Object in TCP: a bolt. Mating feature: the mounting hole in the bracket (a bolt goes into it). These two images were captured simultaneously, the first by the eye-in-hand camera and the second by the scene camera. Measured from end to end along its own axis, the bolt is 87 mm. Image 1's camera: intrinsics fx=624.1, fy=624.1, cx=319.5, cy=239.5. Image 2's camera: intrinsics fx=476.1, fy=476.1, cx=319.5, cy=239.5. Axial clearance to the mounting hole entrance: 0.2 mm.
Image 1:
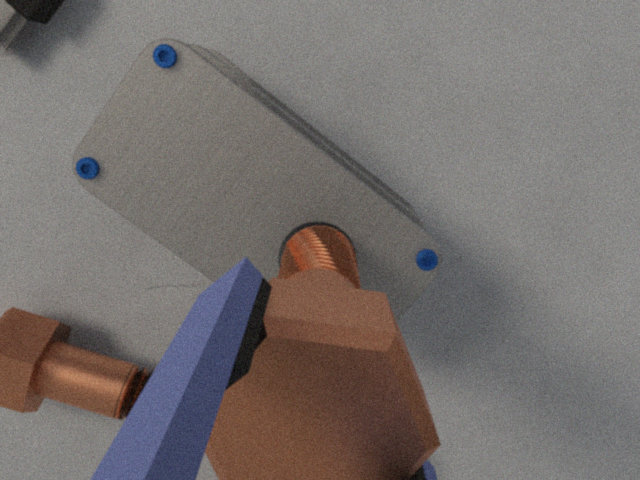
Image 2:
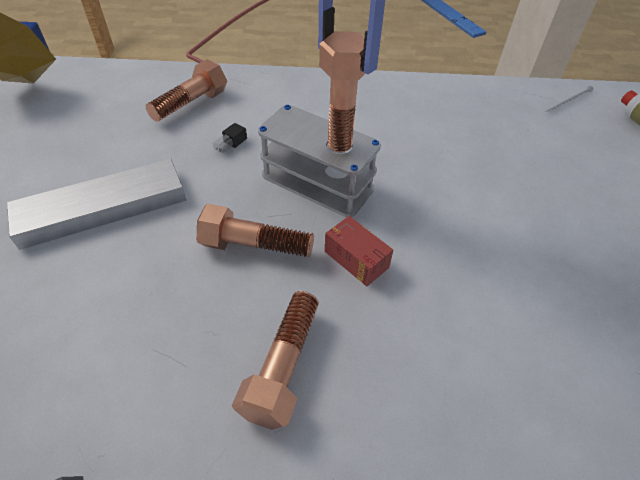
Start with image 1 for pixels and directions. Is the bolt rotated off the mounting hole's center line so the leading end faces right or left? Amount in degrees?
0 deg
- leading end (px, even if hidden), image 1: (319, 259)
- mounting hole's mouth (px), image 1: (317, 259)
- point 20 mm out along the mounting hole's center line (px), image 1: (316, 282)
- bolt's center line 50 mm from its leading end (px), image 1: (316, 331)
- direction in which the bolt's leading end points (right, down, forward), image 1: [0.01, -0.25, 0.97]
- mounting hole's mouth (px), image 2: (339, 145)
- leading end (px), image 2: (339, 145)
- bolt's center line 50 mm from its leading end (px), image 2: (343, 90)
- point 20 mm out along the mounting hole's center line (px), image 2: (340, 124)
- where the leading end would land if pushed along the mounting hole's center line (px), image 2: (339, 145)
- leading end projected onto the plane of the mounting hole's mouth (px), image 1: (319, 259)
